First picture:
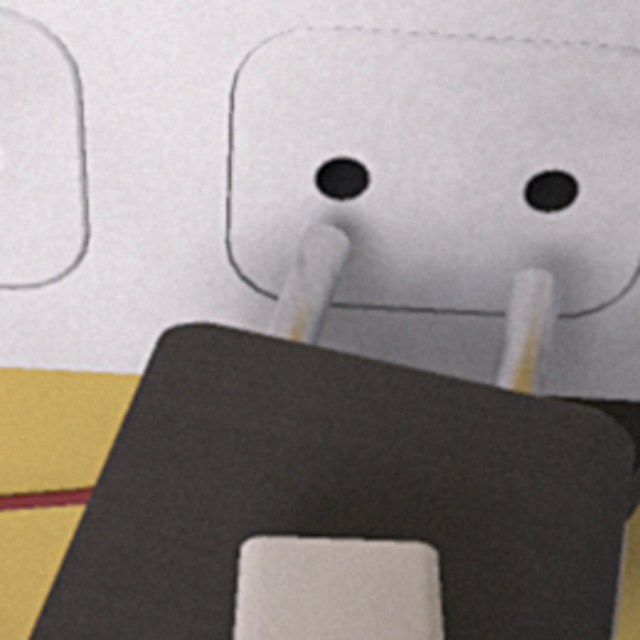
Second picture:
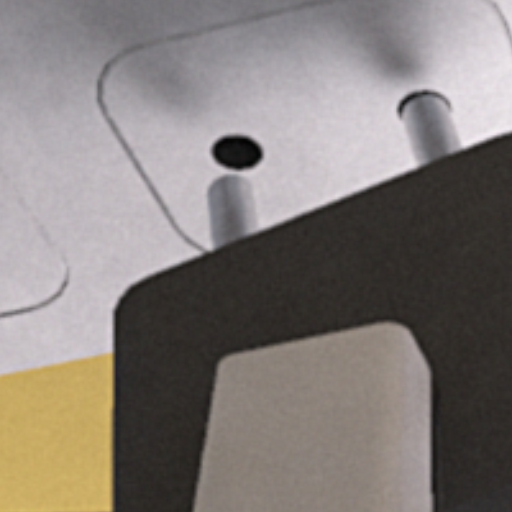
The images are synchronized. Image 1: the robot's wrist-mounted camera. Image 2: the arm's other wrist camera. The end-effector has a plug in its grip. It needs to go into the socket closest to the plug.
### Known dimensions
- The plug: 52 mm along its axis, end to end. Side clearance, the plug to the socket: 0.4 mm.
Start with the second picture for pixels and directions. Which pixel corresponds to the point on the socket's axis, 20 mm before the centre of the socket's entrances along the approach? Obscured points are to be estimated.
(319, 298)
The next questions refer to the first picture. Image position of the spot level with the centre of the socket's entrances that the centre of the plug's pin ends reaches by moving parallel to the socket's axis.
(428, 214)
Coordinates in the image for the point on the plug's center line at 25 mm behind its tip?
(367, 497)
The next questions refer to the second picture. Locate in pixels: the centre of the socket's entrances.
(329, 131)
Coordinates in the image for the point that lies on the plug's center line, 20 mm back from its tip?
(359, 292)
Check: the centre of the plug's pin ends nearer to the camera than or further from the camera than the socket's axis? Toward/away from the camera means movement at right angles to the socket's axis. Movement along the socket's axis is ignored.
Nearer
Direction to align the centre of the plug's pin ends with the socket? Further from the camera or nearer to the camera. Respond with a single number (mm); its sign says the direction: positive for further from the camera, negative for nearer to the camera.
3.7
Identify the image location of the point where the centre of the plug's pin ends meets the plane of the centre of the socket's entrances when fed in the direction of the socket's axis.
(330, 103)
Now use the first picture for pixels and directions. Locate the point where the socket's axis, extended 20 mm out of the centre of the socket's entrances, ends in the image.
(461, 342)
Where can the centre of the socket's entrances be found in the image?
(447, 185)
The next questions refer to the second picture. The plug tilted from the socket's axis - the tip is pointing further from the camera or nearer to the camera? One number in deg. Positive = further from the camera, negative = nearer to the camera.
12.4
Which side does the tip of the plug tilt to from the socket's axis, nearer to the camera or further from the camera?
Further
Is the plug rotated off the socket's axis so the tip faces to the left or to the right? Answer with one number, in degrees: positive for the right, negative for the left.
-9.3
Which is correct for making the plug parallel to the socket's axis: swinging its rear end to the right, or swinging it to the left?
Left
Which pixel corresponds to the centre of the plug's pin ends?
(327, 151)
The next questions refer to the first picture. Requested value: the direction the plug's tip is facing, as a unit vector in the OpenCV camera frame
[0.24, -0.70, 0.68]
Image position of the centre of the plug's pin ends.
(431, 259)
